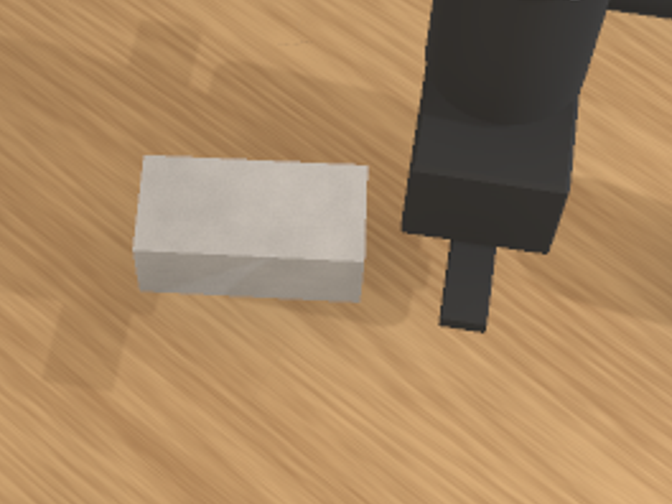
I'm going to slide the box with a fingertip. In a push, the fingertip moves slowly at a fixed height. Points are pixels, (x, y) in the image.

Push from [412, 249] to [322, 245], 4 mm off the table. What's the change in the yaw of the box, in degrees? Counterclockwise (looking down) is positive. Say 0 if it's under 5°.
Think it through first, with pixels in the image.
In the image, it goes mostly left.
The center of mass is at [252, 229]. Projected to the push's height, it's at [252, 243].
The push's line passes through the center of mass.
Pushing left, through the center of mass, slides it with almost no turn.
Answer: 0
